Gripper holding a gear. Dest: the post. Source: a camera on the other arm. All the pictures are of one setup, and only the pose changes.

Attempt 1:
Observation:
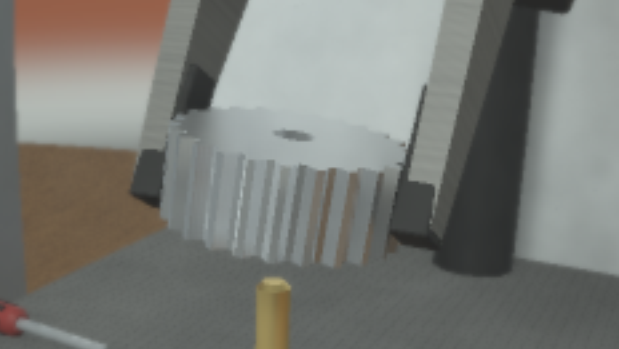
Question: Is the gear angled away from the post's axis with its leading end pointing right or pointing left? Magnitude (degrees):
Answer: 6° left
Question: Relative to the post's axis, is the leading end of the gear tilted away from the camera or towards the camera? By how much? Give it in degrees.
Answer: 3° away
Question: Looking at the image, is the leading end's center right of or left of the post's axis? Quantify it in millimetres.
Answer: 1.3 mm right
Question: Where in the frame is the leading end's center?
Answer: [281, 222]
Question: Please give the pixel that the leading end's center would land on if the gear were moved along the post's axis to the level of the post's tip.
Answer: [279, 281]

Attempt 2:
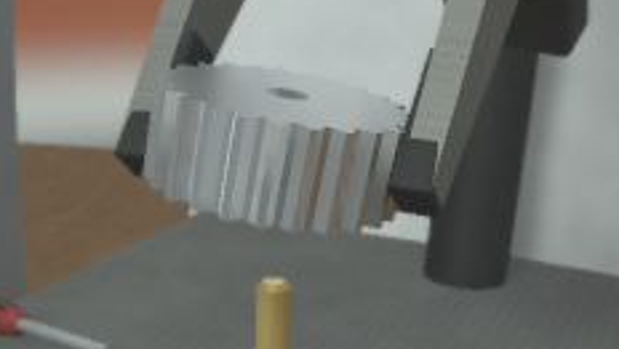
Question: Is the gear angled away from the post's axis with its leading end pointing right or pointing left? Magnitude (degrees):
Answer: 8° left
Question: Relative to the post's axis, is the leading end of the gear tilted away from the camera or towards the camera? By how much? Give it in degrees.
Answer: 5° away
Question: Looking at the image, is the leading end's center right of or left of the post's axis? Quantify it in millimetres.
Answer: 1.1 mm left
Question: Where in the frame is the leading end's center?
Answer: [271, 185]
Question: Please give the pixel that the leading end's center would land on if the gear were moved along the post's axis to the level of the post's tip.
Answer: [268, 295]

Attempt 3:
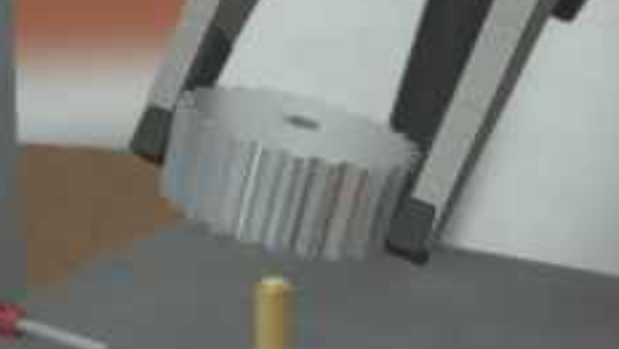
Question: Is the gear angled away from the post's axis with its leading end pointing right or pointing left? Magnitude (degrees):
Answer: 12° left
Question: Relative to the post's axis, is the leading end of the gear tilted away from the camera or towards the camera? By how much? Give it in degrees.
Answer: 6° away
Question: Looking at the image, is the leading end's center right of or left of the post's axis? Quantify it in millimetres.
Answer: 0.9 mm right
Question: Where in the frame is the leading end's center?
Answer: [279, 206]
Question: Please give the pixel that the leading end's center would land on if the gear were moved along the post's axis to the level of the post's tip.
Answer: [277, 278]

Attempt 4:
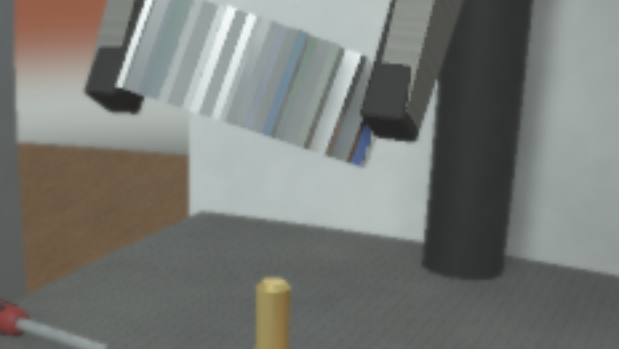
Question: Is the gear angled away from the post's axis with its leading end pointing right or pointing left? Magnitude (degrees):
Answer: 18° left
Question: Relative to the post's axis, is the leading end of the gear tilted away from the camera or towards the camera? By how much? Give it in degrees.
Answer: 8° towards
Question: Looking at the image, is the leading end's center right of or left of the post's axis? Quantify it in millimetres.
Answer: 8.0 mm left
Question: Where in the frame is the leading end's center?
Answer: [240, 125]
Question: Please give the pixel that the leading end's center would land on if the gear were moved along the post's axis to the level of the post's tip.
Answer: [238, 295]

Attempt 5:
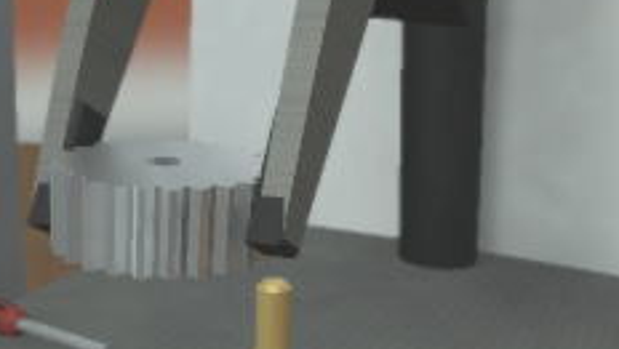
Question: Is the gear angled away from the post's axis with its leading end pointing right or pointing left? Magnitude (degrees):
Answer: 3° left
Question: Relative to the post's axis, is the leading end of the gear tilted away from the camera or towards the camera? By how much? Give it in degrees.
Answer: 2° away
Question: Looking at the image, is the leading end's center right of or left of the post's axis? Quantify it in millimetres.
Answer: 27.0 mm left
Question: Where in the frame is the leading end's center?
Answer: [161, 241]
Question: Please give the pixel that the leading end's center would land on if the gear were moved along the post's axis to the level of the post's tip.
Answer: [162, 257]

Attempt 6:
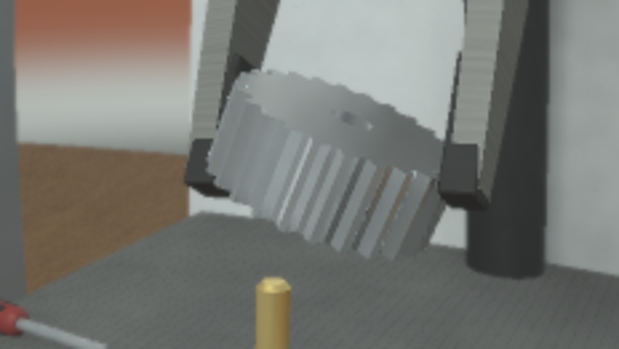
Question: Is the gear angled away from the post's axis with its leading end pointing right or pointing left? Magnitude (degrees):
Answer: 18° left
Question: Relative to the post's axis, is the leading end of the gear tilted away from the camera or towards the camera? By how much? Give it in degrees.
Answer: 9° away
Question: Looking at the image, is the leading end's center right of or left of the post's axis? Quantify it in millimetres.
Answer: 10.0 mm right
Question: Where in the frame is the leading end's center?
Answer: [319, 197]
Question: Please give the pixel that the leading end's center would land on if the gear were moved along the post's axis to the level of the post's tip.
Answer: [316, 273]

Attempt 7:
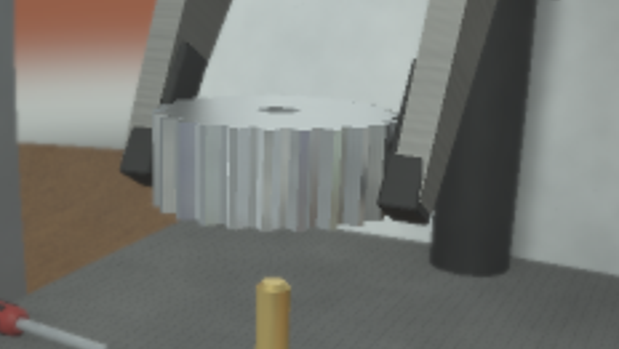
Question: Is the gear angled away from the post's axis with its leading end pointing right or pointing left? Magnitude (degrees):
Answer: 0°
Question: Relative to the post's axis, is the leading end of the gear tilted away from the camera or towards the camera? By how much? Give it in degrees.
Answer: 0°
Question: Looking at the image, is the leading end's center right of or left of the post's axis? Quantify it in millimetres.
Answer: 0.0 mm
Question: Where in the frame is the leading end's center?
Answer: [275, 199]
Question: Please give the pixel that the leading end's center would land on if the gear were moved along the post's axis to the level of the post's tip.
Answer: [273, 281]

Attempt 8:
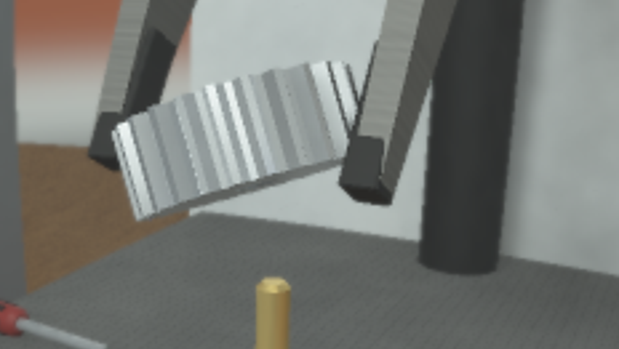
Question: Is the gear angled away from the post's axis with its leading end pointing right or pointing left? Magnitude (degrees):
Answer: 17° right
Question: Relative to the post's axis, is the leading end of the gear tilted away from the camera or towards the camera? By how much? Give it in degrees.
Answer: 16° towards
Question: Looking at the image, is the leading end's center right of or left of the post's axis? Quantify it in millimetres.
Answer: 4.8 mm left
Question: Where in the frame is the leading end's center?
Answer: [255, 186]
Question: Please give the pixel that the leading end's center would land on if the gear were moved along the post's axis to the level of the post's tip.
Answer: [253, 281]
